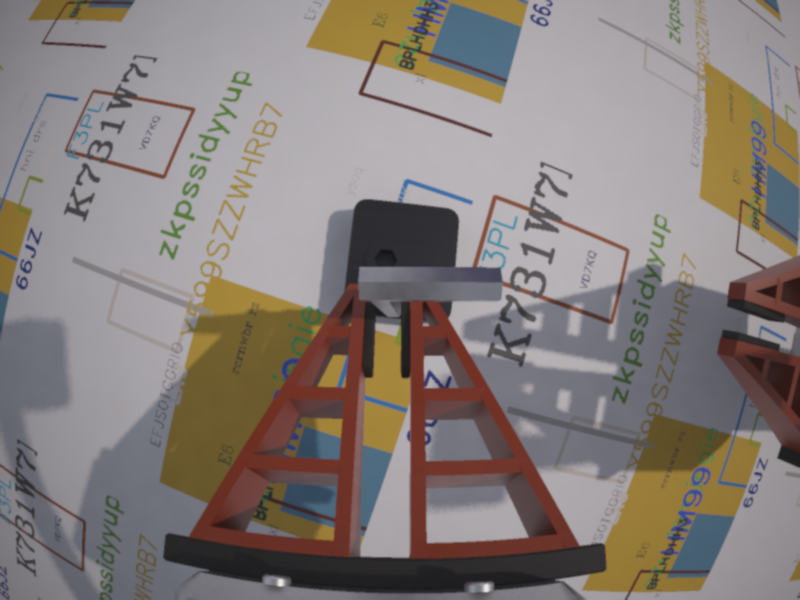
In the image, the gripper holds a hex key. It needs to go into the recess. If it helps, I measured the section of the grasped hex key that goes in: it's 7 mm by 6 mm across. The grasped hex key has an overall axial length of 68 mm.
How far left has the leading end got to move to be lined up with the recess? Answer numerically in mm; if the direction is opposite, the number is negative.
2.6
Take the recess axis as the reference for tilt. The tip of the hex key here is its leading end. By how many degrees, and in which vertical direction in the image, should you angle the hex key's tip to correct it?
3° up
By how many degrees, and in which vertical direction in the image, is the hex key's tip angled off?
3° down
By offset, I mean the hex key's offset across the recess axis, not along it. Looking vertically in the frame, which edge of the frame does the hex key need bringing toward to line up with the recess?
The top edge
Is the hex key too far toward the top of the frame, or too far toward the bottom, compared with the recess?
Too far toward the bottom
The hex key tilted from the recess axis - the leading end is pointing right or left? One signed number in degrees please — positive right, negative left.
5
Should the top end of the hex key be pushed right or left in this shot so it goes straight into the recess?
Right.
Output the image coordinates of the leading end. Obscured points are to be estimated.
[393, 308]
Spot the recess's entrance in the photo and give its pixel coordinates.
[385, 259]
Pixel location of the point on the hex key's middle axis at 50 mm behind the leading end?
[384, 292]
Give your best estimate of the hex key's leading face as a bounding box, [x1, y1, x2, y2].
[385, 300, 402, 316]
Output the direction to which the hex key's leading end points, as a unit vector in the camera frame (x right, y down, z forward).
[0.03, 0.09, 1.00]
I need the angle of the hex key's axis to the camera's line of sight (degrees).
5 deg
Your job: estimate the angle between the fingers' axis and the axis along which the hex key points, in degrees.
62 deg
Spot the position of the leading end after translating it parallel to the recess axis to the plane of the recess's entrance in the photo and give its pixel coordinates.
[393, 308]
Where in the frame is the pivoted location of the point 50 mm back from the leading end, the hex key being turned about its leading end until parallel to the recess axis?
[404, 302]
